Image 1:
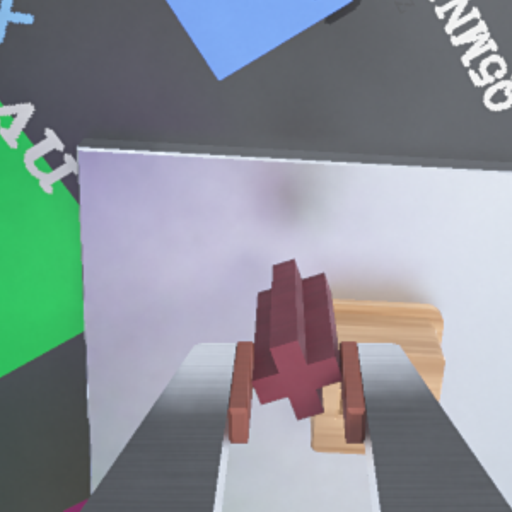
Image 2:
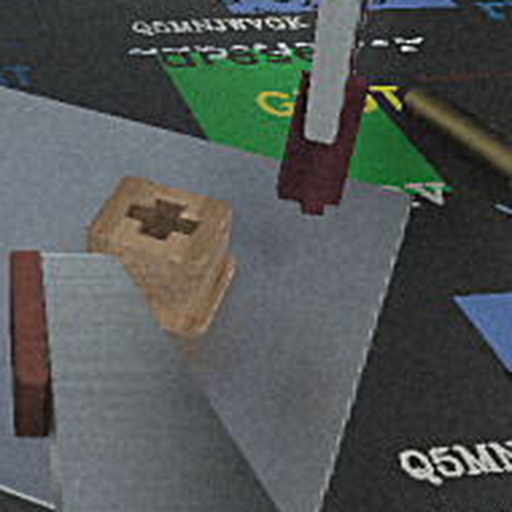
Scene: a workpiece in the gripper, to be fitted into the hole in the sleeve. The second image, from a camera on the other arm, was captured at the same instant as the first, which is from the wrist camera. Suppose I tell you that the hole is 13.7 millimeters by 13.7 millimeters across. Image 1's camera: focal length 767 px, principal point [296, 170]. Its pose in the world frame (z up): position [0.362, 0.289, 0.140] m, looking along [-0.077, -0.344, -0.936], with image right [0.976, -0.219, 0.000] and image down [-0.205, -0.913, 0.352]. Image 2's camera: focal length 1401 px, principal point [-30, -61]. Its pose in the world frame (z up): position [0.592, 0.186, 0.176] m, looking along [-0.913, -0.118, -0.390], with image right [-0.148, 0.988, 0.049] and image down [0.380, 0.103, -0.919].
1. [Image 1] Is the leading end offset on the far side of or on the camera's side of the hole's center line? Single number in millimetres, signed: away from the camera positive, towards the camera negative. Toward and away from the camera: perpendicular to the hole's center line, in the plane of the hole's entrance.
-27
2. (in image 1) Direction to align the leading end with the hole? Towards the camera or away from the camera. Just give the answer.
Away
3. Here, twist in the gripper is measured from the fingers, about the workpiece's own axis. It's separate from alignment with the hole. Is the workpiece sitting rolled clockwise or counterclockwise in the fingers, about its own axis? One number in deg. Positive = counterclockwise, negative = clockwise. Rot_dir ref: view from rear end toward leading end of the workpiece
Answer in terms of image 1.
18.0
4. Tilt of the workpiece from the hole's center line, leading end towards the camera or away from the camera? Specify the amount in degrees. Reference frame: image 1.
Away, 3.2°
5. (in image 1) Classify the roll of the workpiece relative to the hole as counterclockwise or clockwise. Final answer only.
Counterclockwise
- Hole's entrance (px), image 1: [376, 406]
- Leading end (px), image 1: [294, 292]
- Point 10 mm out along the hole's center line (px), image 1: [382, 442]
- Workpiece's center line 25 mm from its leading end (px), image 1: [297, 372]
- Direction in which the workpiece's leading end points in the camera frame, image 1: [-0.02, -0.30, 0.95]
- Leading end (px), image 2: [307, 197]
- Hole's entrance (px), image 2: [161, 216]
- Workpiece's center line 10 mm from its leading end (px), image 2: [317, 154]
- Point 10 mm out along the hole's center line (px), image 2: [166, 172]
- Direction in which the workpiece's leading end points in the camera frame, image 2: [-0.10, 0.90, 0.42]
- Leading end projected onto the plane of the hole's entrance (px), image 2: [305, 208]
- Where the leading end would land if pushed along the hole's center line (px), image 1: [294, 284]
